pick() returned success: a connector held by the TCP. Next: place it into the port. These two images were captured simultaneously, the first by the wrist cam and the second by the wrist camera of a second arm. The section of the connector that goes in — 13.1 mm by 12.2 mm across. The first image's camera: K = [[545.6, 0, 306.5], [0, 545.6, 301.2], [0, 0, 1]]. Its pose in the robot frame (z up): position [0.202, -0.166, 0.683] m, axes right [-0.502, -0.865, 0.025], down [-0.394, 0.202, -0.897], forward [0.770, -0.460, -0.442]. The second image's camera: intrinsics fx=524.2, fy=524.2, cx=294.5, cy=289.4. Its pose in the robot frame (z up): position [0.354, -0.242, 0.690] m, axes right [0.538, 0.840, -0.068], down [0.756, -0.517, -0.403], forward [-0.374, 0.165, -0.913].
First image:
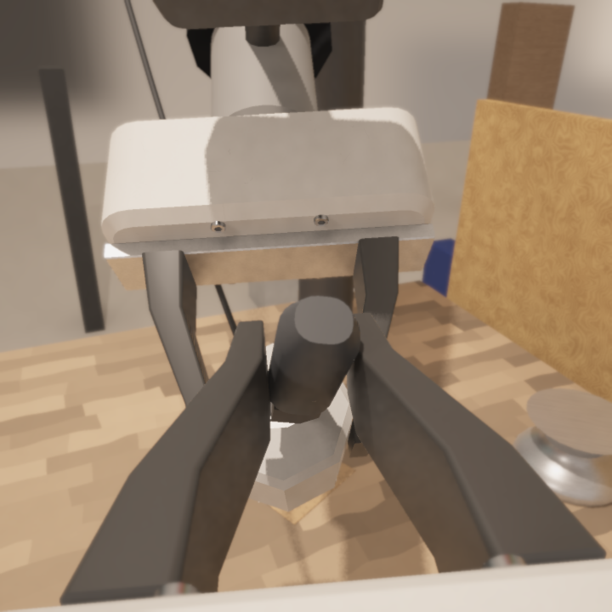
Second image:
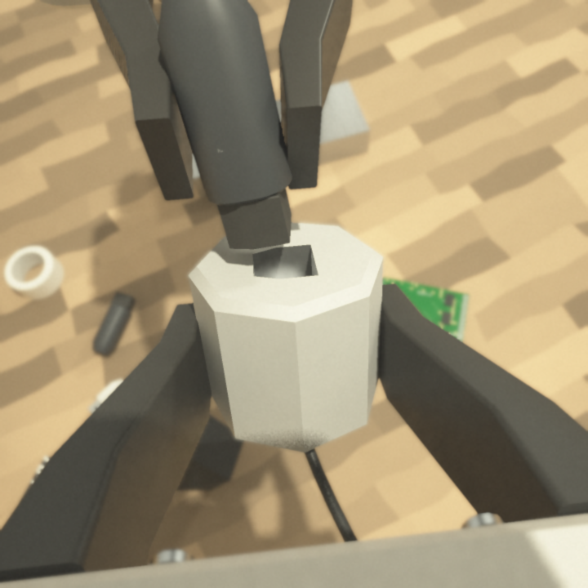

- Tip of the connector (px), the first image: (295, 399)
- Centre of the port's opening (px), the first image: (281, 402)
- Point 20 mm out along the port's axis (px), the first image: (277, 374)
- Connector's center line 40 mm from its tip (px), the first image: (320, 330)
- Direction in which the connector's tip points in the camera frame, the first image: [-0.14, 0.49, 0.86]
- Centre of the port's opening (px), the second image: (283, 261)
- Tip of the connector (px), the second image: (261, 233)
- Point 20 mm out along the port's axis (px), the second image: (276, 168)
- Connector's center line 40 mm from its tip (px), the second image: (205, 17)
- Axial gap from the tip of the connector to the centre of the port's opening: 6.1 mm
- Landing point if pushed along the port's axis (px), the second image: (264, 260)
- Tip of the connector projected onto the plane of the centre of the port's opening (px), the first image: (296, 406)
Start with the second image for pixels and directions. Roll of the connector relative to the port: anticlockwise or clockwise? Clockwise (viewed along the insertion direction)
Clockwise
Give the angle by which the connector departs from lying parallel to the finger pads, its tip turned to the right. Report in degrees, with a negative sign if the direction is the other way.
8
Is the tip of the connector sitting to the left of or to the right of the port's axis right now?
Left
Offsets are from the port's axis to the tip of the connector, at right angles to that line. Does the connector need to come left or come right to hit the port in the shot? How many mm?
Right, 4.0 mm
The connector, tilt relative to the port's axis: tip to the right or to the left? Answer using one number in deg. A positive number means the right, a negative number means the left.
8
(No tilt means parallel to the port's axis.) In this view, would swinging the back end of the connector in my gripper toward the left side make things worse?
Yes
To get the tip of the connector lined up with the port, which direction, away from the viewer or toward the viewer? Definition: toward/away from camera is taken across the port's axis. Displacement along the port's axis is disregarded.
Toward
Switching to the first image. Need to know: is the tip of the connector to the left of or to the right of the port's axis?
Right
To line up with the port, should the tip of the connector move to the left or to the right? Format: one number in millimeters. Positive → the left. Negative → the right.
3.9
